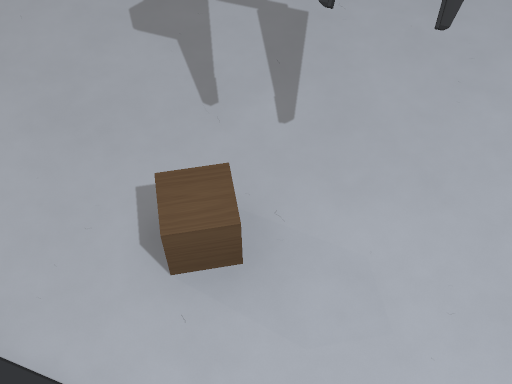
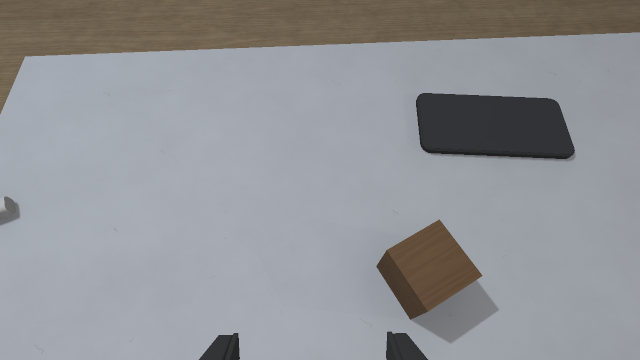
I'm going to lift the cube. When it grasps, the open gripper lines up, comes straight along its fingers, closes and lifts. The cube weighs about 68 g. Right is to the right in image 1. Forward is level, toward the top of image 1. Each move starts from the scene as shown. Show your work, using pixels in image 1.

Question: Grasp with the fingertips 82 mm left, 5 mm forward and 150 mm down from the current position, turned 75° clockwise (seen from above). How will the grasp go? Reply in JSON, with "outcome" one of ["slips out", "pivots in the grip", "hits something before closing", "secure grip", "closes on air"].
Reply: Open fingertips: (225, 223) and (231, 164)
Their height above the table: 11 mm
Way in: a finger hits the cube at (236, 215).
Answer: {"outcome": "hits something before closing"}

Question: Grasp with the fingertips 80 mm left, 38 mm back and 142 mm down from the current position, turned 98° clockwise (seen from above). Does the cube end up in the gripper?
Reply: Open fingertips: (210, 269) and (247, 209)
Their height above the table: 20 mm
Way in: clear.
The fingers overlap it by 23 mm from their tips.
They only catch its edge, so the first finger pushes it aside.
Answer: No
